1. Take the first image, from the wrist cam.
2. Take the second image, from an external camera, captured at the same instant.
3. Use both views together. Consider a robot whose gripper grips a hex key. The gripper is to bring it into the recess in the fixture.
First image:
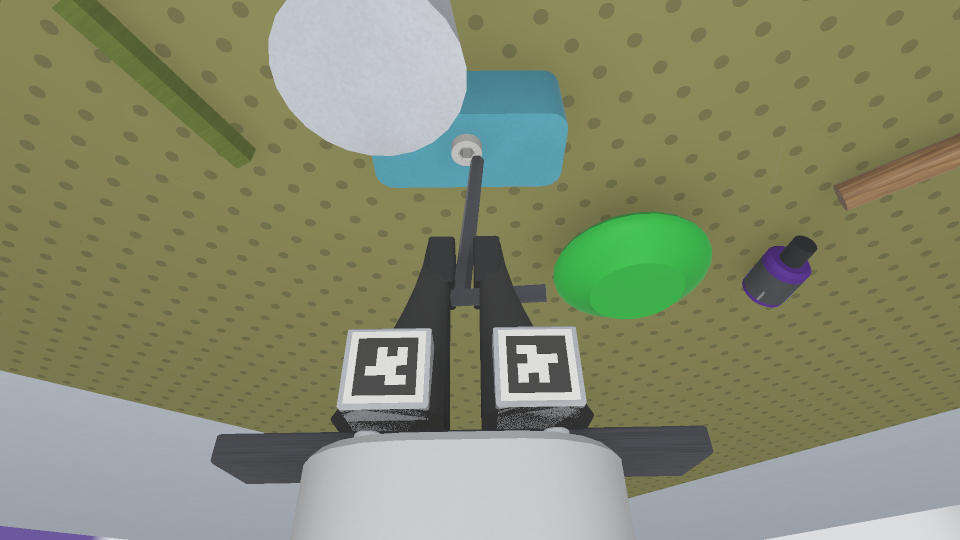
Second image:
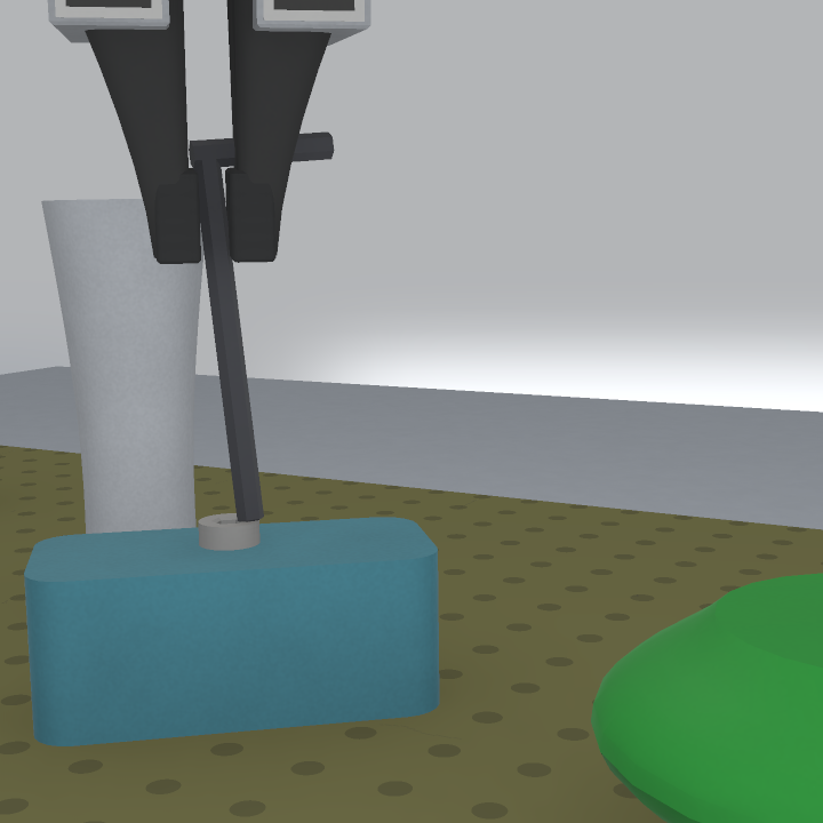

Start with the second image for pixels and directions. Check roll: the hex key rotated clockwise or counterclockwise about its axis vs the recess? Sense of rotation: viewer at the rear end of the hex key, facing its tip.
counterclockwise
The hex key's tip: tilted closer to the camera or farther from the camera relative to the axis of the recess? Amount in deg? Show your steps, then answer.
If it were straight, the hex key would be seen about 77° from end-on
It's seen about 81° from end-on
Its rear end leans 81 - 77 = 4° farther from the camera, so its tip points closer to the camera
So: closer, 4°
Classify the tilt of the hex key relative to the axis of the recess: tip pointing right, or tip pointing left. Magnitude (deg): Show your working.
Tip at (250, 519)
50 mm back along its center line: (214, 228)
If it were straight, that would be at (241, 226)
The difference has a component of 26.4 px left
At about 6.02 px/mm, that's 26.4 / 6.02 = 4.4 mm
Its rear end leans asin(4.4 / 50) = 5° that way, so its tip points right
So: right, 5°
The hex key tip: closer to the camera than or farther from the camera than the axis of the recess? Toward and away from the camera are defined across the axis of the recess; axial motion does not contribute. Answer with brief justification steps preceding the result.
The second image: tip at (250, 519), recess at (228, 520)
The first image: tip at (477, 160), recess at (466, 153)
Let g be the gap along the axis, d the offset away from the second image's camera, and s the offset to the right in the second image
s ≈ 3.8 mm
In the second image it looks -0.1 mm out along the axis: 0.97 g + 0.23 d = -0.1
In the first image it looks 2.1 mm out along the axis: 0.61 g - 0.79 d + 0.03 s = 2.1
Solving: g = 0.4 mm, d = -2.2 mm
So: closer
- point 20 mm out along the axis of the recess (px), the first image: (466, 193)
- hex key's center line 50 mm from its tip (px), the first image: (465, 263)
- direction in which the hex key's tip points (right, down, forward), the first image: [0.06, -0.72, 0.69]
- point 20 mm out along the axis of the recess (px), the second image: (224, 406)
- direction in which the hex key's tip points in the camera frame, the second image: [0.11, 0.99, 0.09]
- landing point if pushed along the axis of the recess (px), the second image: (250, 522)
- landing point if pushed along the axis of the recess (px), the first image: (477, 159)
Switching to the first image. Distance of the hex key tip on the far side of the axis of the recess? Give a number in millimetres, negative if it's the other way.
2.4
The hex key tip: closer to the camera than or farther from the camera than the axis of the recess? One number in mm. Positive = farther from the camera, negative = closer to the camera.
2.4
